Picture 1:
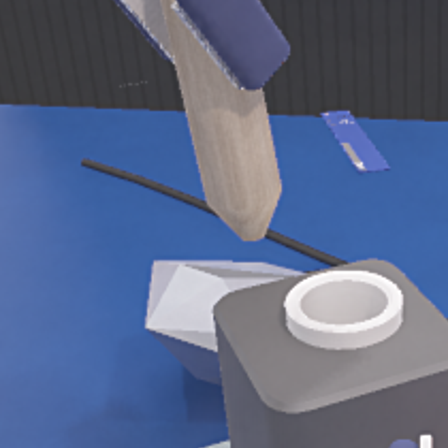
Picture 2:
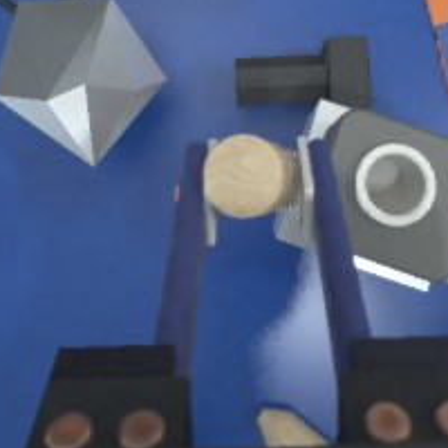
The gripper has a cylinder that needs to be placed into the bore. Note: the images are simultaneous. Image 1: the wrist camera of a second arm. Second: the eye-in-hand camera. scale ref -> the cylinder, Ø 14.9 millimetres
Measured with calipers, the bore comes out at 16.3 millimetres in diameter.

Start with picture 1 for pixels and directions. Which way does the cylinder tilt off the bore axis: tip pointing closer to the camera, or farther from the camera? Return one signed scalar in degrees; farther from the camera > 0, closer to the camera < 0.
-8
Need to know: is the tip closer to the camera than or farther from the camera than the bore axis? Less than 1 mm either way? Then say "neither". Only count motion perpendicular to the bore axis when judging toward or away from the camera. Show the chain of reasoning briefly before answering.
Tip at [253, 237], bore at [344, 298]
Gap along the axis ≈ 1.3 mm
Pushed straight in, it lands at [254, 242]
Its miss has a component of 61.8 px farther from the camera
Scale that way ≈ 2.53 px/mm
Offset = 61.8 / 2.53 = 24.4 mm
Answer: farther
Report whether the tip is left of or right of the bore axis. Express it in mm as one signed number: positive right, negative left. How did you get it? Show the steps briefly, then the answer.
Tip at [253, 237], bore at [344, 298]
Gap along the axis ≈ 1.3 mm
Pushed straight in, it lands at [254, 242]
Its miss has a component of 85.4 px left
Scale that way ≈ 5.22 px/mm
Offset = 85.4 / 5.22 = 16.4 mm
Answer: -16.4
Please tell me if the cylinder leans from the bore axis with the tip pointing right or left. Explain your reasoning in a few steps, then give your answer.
Tip at [253, 237]
30 mm back along its center line: [222, 91]
If it were straight, that would be at [239, 95]
The difference has a component of 17.3 px left
At about 5.42 px/mm, that's 17.3 / 5.42 = 3.2 mm
Its back end leans asin(3.2 / 30) = 6° that way, so its tip points right
Answer: right
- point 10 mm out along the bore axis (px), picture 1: [341, 250]
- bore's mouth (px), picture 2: [396, 184]
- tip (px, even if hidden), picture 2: [286, 179]
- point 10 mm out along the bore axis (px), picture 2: [403, 183]
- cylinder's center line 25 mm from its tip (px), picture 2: [272, 178]
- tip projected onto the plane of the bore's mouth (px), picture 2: [286, 179]
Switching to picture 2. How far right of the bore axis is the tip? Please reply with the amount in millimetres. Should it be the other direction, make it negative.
-29.4
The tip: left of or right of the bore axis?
left
